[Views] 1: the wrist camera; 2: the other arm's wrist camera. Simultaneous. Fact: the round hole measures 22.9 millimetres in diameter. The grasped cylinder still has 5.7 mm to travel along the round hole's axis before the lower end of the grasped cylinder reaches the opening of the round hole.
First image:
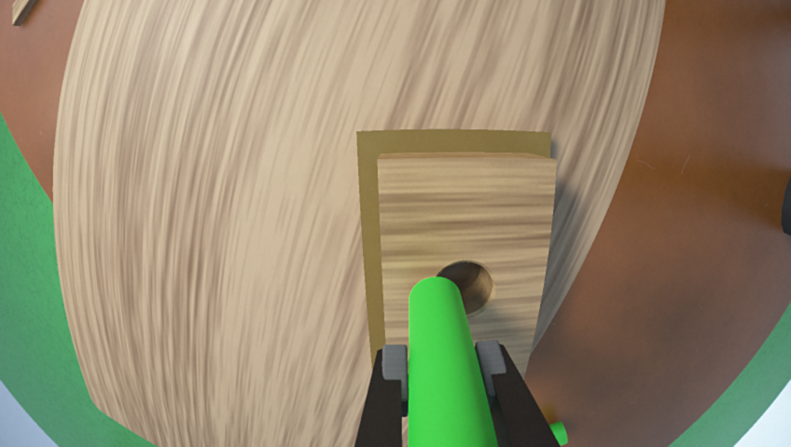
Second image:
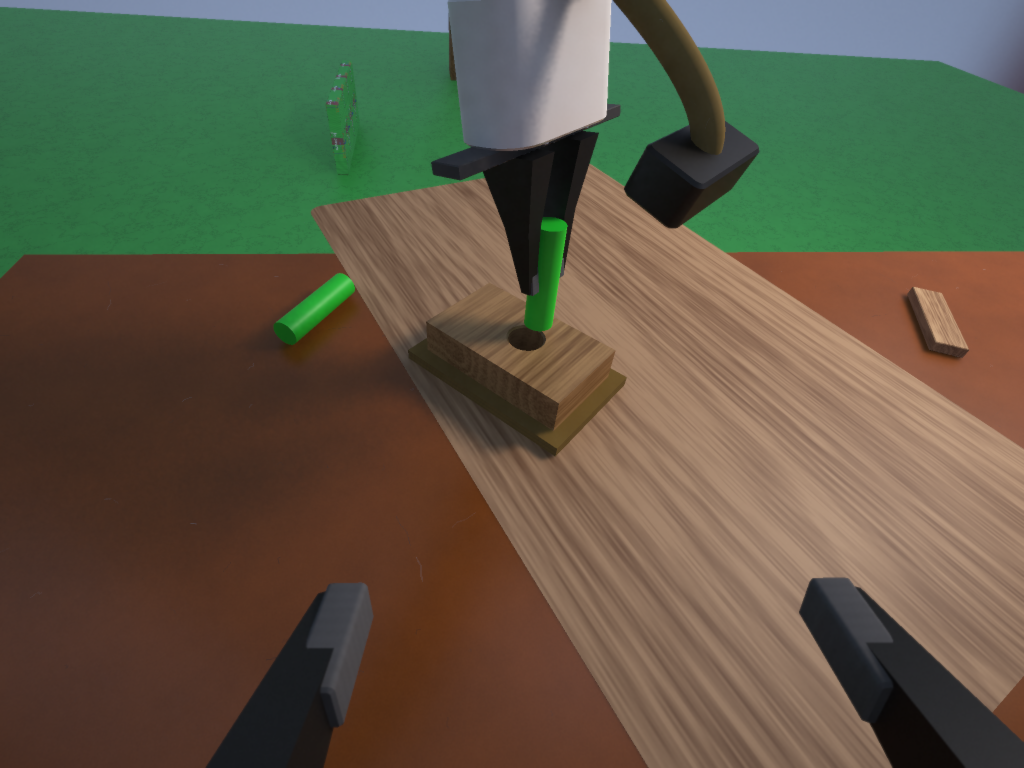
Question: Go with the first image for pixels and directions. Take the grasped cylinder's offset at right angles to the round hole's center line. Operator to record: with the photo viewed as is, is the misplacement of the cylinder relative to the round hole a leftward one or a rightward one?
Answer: Leftward
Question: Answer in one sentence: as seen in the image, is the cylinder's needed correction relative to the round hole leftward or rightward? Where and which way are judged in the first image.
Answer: Its needed correction is rightward.
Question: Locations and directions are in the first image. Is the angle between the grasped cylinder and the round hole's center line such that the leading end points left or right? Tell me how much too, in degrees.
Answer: 2° right
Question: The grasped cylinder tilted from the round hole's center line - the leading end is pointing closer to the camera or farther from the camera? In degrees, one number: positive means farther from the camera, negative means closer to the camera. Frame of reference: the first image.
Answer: -1
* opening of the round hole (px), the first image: (463, 291)
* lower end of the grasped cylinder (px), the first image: (435, 299)
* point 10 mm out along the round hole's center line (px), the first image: (469, 304)
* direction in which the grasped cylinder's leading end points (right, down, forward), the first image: [0.04, -0.32, 0.95]
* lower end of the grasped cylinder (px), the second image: (538, 322)
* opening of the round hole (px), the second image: (526, 337)
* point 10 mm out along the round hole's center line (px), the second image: (527, 325)
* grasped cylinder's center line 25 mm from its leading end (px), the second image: (542, 289)
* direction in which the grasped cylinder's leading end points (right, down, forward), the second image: [-0.07, 0.74, 0.67]
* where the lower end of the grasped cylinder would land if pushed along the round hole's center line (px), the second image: (537, 329)
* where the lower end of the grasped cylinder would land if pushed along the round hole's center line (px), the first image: (433, 292)
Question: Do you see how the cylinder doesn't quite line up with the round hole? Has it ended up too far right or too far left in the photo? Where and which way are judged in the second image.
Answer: It's ended up too far right.
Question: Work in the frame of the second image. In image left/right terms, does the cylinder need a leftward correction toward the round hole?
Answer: Yes
